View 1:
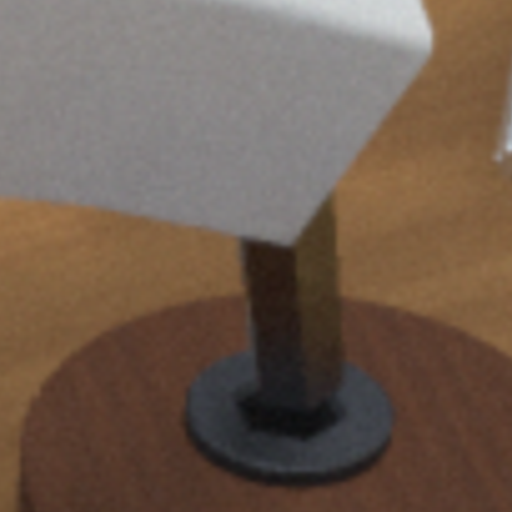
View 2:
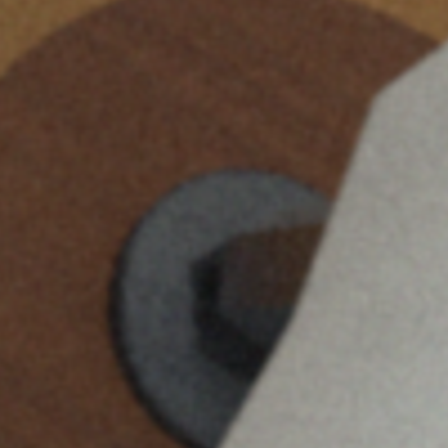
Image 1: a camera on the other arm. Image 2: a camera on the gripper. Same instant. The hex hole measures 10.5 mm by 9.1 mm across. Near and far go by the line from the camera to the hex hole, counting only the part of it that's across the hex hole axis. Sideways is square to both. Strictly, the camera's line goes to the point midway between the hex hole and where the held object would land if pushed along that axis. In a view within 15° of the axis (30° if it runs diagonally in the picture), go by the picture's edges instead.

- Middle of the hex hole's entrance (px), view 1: [289, 404]
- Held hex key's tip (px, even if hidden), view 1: [297, 379]
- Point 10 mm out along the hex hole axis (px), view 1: [299, 320]
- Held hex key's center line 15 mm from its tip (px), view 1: [289, 275]
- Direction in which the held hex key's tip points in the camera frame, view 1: [0.15, 0.52, 0.84]
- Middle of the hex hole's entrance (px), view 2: [265, 309]
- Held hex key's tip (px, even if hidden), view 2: [274, 281]
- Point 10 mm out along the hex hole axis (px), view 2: [328, 259]
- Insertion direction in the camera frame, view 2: [-0.48, 0.47, 0.74]
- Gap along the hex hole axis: 2.4 mm
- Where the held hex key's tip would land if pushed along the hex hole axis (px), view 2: [259, 293]
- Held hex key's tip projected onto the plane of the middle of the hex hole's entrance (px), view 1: [295, 399]
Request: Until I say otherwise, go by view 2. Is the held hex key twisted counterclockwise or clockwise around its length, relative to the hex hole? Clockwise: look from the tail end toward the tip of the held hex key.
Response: Clockwise
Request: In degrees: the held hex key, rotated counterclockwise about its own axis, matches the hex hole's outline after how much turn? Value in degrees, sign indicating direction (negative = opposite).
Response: 4.9
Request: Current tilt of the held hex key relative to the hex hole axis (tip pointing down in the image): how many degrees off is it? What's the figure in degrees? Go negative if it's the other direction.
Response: -15.2
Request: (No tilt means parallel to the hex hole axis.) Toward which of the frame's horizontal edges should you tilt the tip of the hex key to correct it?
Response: Toward the bottom edge
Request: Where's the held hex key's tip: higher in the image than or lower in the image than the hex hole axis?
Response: Higher
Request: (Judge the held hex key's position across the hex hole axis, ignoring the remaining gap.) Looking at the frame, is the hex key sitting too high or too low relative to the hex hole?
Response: Too high
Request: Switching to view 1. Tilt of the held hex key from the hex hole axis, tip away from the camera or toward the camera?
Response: Away
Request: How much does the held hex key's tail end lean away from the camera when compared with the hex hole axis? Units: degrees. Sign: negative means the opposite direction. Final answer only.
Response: -14.9
